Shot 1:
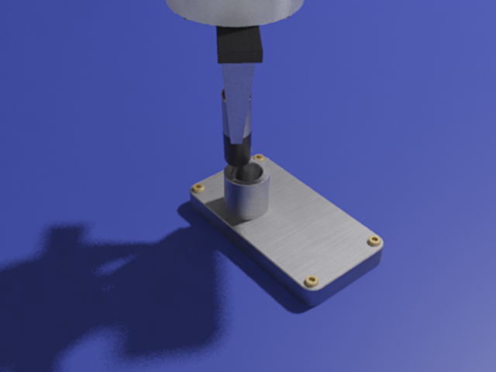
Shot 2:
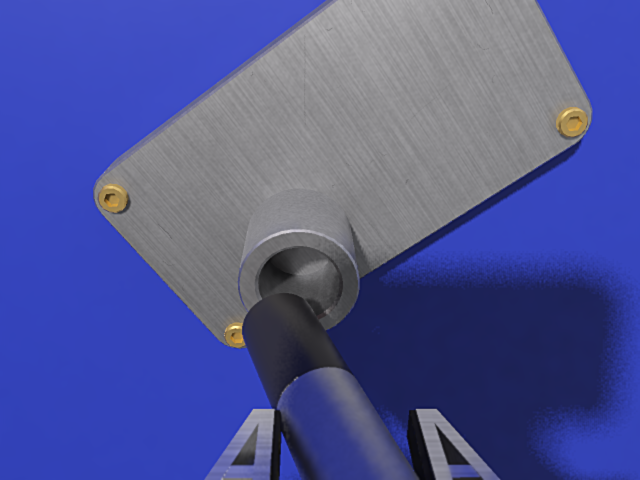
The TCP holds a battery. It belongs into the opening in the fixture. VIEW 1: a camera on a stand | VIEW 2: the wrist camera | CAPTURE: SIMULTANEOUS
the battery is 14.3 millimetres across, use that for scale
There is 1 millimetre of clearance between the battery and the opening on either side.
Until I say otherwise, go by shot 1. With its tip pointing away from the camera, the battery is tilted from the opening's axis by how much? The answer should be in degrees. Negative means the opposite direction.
18.0
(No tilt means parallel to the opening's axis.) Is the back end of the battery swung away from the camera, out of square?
No
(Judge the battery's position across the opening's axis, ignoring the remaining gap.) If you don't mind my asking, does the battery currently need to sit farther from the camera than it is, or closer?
closer
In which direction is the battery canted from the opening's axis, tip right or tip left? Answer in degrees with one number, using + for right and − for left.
0.4
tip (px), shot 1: (237, 156)
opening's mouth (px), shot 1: (246, 171)
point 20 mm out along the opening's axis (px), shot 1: (247, 139)
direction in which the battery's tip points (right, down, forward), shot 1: [0.00, 0.55, 0.84]
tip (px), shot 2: (277, 324)
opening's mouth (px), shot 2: (298, 286)
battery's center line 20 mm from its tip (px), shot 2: (310, 388)
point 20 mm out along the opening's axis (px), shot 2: (298, 342)
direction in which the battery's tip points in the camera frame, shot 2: [-0.33, -0.42, 0.85]
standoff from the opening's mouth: 7 mm
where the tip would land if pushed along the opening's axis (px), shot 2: (279, 306)
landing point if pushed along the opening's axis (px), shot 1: (237, 166)
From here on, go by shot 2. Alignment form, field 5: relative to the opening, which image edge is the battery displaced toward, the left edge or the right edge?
Left edge
